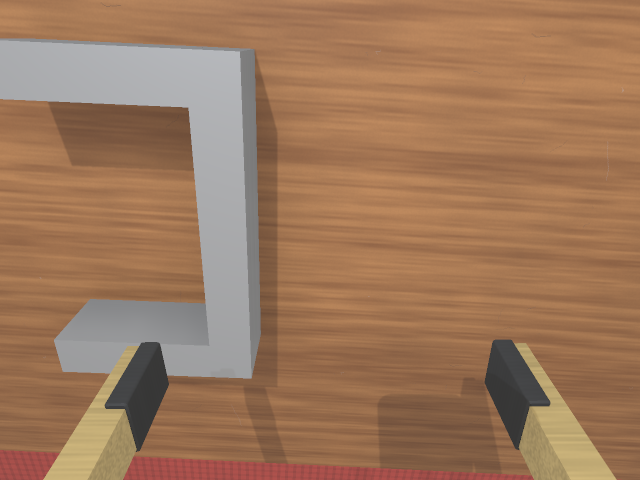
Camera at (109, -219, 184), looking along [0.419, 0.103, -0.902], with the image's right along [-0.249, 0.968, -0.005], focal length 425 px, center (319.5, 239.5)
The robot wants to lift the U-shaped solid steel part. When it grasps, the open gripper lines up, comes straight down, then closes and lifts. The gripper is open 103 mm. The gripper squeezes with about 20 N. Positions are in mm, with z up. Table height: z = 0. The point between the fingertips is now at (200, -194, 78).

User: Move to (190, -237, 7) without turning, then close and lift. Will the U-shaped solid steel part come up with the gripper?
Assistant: Yes.

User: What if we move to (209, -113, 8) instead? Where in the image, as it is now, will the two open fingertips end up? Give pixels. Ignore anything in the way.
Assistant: (374, 312) and (582, 311)

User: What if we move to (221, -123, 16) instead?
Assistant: (350, 336) and (561, 335)
